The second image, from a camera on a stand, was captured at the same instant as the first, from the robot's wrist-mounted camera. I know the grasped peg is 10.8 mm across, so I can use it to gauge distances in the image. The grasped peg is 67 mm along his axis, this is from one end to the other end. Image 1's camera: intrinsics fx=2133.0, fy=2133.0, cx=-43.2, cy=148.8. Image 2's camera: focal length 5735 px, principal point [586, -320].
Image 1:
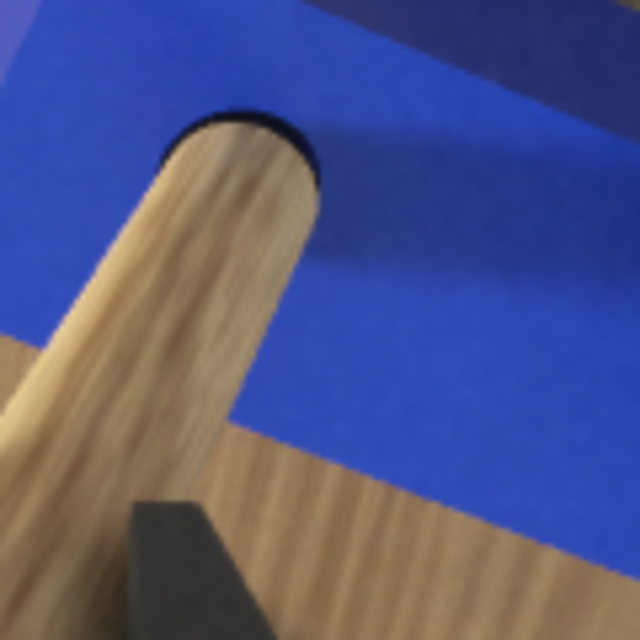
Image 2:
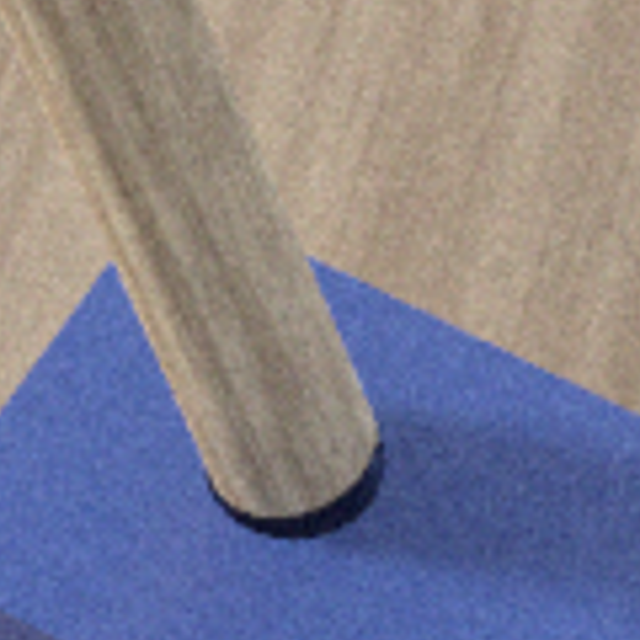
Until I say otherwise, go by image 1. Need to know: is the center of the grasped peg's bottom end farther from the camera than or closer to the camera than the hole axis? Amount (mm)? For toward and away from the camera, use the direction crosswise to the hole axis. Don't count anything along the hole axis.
Farther, 0.1 mm
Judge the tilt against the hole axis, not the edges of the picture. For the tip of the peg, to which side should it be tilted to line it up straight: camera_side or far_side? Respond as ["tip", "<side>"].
["tip", "camera_side"]
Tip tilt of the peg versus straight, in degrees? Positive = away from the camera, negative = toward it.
+9°
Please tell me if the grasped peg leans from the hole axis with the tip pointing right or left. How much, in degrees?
Right, 15 degrees
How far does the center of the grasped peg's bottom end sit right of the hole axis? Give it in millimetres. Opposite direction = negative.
-0.1
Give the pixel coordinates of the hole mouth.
[238, 182]
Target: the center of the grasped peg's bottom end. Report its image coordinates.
[238, 196]
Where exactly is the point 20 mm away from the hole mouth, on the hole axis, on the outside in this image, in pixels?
[264, 337]
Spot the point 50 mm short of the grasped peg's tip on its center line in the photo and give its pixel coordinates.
[31, 575]
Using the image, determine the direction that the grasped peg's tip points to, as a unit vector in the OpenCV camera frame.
[0.32, -0.35, 0.88]
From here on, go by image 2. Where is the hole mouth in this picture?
[294, 462]
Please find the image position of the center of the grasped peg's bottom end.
[293, 448]
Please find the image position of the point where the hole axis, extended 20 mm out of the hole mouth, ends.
[292, 283]
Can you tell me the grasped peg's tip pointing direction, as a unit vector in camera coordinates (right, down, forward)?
[0.24, 0.72, 0.65]
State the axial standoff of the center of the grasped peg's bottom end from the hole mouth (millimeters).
1.8 mm
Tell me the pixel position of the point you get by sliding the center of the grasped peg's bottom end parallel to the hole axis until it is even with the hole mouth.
[293, 463]
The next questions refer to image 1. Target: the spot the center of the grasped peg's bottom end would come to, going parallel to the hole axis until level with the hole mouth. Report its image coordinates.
[236, 184]
